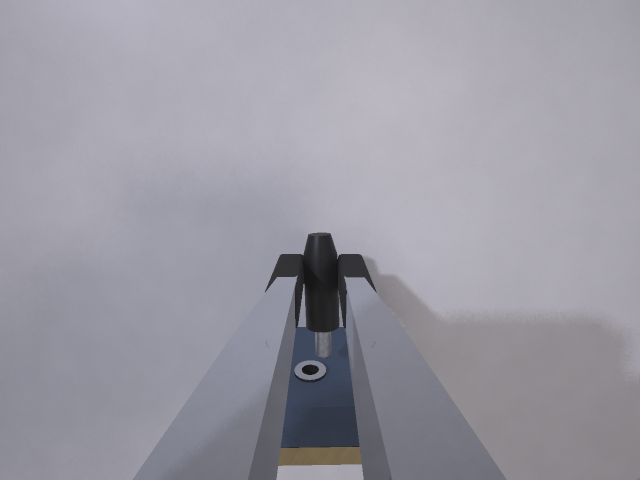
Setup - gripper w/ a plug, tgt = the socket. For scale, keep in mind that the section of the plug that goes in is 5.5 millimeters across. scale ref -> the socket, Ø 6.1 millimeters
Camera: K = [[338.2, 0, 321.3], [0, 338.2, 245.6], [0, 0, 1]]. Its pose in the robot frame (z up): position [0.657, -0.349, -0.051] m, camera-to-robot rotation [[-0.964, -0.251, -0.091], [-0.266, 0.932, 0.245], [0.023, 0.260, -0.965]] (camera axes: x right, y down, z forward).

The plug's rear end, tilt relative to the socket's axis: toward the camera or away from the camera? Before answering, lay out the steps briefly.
Leading end at (323, 355)
30 mm back along its center line: (320, 270)
If it were straight, that would be at (324, 272)
The difference has a component of 2.5 px away from the camera
At about 1.03 px/mm, that's 2.5 / 1.03 = 2.4 mm
Its rear end leans asin(2.4 / 30) = 5° that way, so its leading end points toward the camera
Answer: Away

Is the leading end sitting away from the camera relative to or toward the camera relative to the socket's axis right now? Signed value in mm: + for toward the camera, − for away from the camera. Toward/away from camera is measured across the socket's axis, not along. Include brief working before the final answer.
Leading end at (323, 355), socket at (310, 369)
Gap along the axis ≈ 7.0 mm
Pushed straight in, it lands at (323, 373)
Its miss has a component of 3.7 px toward the camera
Scale that way ≈ 1.76 px/mm
Offset = 3.7 / 1.76 = 2.1 mm
Answer: 2.1

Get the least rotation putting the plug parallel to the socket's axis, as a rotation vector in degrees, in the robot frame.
[-5, -1, -2]

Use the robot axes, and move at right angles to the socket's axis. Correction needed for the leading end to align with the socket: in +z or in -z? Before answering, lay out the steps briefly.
Move right ≈ -4.7 mm, along [-0.96, -0.26, 0.01]
Move away from the camera ≈ 2.1 mm, along [-0.01, 0.00, -1.00]
z: -4.7 × 0.01 + 2.1 × -1.0 = -2.1 mm
Answer: -z

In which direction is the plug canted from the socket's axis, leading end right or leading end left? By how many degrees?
2° right

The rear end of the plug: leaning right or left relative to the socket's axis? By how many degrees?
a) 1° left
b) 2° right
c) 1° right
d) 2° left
d

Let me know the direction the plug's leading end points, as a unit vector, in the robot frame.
[-0.30, 0.95, 0.08]
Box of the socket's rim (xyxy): [301, 364, 318, 375]
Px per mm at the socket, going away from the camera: 1.7
